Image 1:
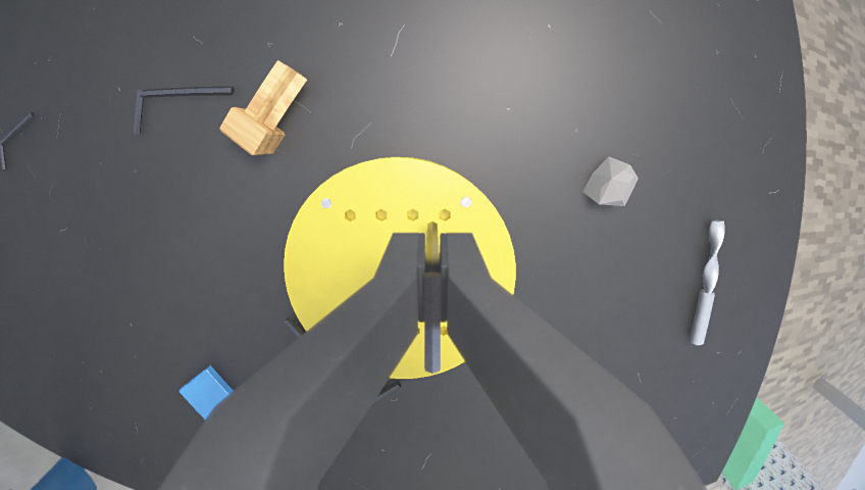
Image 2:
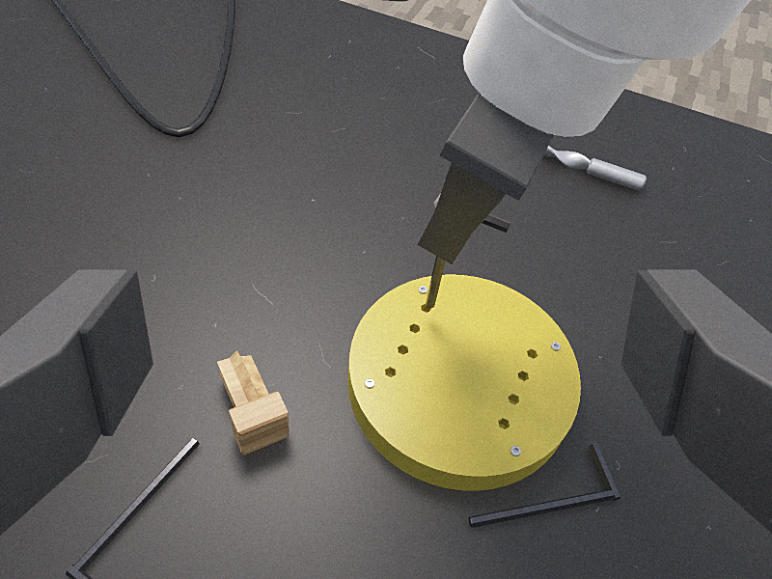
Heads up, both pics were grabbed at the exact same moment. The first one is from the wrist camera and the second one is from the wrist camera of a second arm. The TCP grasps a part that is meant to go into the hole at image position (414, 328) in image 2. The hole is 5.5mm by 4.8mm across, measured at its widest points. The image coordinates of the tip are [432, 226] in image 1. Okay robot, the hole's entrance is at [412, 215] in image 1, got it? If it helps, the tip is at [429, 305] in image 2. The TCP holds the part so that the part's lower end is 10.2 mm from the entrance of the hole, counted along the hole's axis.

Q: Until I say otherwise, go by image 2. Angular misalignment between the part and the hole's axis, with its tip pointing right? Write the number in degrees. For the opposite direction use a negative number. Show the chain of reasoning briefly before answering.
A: Tip at [429, 305]
30 mm back along its center line: [439, 265]
If it were straight, that would be at [439, 265]
The difference has a component of 0.0 px left
At about 2.28 px/mm, that's 0.0 / 2.28 = 0.0 mm
Its rear end leans asin(0.0 / 30) = 0° that way
Answer: 0
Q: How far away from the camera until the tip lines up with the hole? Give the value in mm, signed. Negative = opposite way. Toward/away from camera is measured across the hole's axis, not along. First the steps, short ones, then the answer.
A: Tip at [429, 305], hole at [414, 328]
Gap along the axis ≈ 10.2 mm
Pushed straight in, it lands at [427, 317]
Its miss has a component of 12.9 px away from the camera
Scale that way ≈ 1.68 px/mm
Offset = 12.9 / 1.68 = 7.7 mm
Answer: -7.7
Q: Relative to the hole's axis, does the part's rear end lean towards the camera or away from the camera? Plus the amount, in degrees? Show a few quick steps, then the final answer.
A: If it were straight, the part would be seen about 37° from end-on
It's seen about 37° from end-on
Its rear end leans 37 - 37 = 0°
Answer: 0°
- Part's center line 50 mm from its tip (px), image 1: [432, 262]
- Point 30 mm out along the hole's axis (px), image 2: [423, 290]
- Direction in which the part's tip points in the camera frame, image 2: [-0.09, 0.61, 0.79]
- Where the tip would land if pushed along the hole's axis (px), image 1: [432, 221]
